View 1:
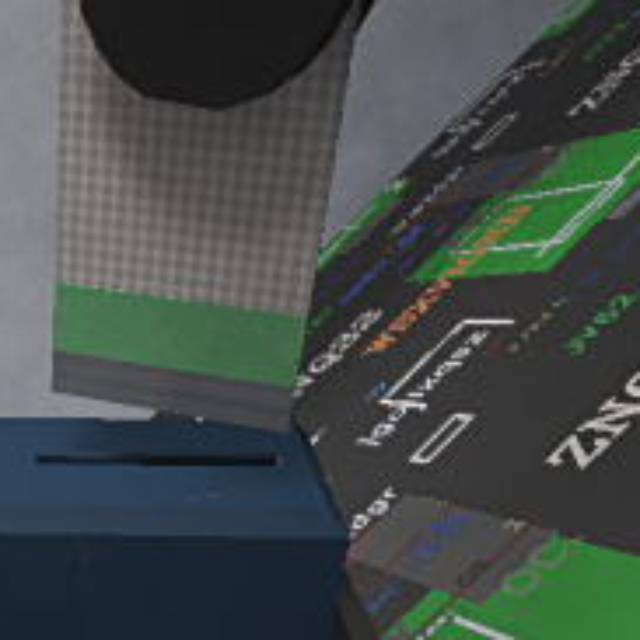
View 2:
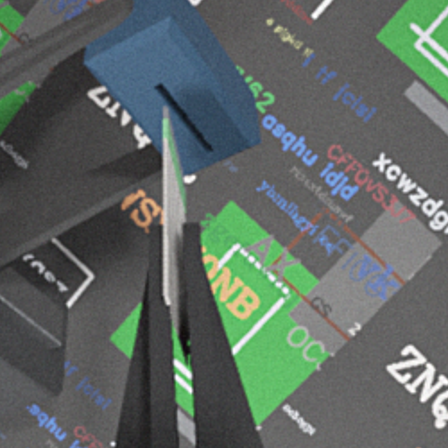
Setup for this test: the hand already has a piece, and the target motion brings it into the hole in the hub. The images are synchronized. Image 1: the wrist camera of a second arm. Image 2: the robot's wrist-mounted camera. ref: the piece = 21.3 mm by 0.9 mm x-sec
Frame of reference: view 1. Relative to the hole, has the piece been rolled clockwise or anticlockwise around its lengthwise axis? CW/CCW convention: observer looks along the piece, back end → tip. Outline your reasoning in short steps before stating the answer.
Across its tip, its midline runs from (53, 390) to (288, 430)
Matched to the hole, that would run from (44, 408) to (289, 410)
So it's rolled about 22° clockwise
Answer: Clockwise
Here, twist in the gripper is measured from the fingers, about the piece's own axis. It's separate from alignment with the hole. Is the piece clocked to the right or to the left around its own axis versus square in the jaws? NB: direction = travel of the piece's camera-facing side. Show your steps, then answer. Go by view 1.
Across its tip, its midline runs from (53, 390) to (288, 430)
Square in the fingers, that would run from (60, 384) to (283, 437)
So it's rolled about 8° to the right
Answer: Right
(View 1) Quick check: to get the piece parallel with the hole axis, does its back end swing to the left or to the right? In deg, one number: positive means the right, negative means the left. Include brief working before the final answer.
Tip at (166, 409)
20 mm back along its center line: (189, 169)
If it were straight, that would be at (189, 169)
The difference has a component of 0.0 px to the left
At about 13.21 px/mm, that's 0.0 / 13.21 = 0.0 mm
Its back end leans asin(0.0 / 20) = 0° that way
Answer: 0
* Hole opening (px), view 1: (157, 459)
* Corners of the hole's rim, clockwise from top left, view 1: (37, 453), (276, 456), (279, 465), (37, 462)
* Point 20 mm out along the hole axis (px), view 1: (176, 241)
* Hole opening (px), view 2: (185, 120)
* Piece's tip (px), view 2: (174, 145)
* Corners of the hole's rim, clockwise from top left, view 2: (154, 87), (161, 83), (214, 151), (207, 155)
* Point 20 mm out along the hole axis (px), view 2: (187, 184)
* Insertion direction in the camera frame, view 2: [-0.02, -0.78, 0.63]
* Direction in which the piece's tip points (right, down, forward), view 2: [-0.02, -0.78, 0.63]
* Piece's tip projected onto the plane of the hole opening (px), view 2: (174, 126)
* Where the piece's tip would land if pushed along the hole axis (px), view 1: (160, 474)
